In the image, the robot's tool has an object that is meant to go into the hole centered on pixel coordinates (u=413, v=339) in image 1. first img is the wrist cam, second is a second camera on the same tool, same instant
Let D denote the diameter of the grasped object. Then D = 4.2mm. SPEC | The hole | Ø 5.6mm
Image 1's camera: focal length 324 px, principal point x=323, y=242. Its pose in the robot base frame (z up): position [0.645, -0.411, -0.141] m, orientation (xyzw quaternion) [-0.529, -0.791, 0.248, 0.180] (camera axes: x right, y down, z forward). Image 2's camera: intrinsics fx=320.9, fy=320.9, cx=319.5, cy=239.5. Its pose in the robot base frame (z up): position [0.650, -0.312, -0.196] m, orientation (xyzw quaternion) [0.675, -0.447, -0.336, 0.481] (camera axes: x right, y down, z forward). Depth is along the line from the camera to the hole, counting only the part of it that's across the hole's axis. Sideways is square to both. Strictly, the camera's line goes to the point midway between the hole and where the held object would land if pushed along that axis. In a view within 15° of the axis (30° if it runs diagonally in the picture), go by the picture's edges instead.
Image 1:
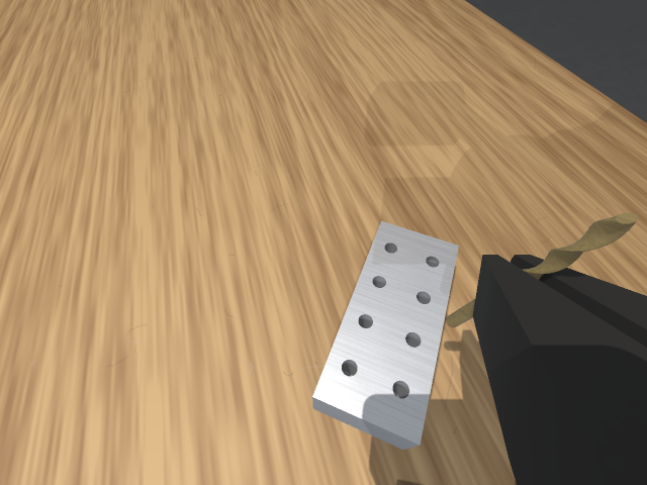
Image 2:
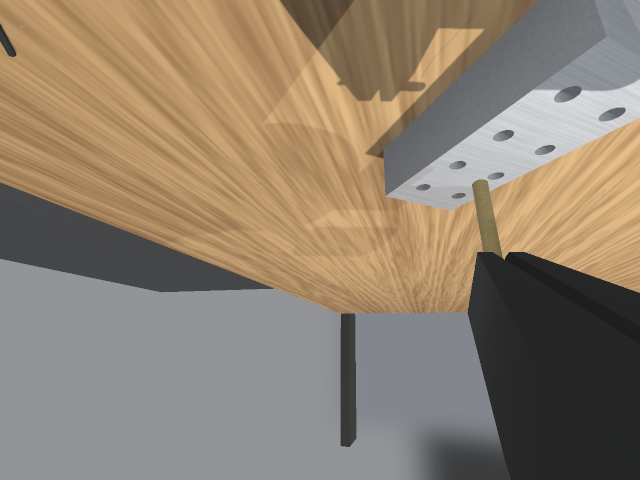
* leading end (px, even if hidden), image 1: x=451, y=321
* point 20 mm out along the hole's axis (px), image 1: x=428, y=318
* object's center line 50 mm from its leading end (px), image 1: x=559, y=258
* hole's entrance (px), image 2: x=503, y=135
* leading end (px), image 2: x=479, y=182
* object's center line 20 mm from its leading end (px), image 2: x=491, y=244
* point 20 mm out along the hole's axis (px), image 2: x=514, y=195
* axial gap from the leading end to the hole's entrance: 15.7 mm
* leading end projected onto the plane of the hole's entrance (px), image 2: x=472, y=136
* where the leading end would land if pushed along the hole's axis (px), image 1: x=436, y=338
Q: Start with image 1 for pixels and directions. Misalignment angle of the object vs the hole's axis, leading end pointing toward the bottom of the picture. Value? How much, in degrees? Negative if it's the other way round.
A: -8
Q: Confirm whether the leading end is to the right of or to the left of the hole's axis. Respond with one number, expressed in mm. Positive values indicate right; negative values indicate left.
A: 8.9
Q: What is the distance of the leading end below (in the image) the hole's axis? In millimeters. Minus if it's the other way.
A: -0.7
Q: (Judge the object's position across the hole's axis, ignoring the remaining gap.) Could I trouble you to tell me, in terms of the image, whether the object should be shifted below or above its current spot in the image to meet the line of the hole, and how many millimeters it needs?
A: Below, 0.7 mm
